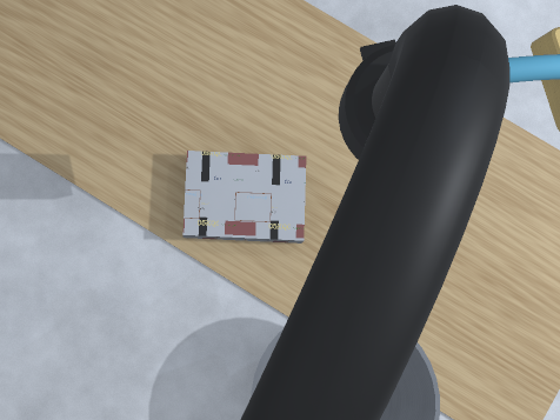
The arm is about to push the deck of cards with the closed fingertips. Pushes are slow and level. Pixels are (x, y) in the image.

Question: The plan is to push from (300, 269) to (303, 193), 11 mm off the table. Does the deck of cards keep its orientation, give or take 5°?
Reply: No
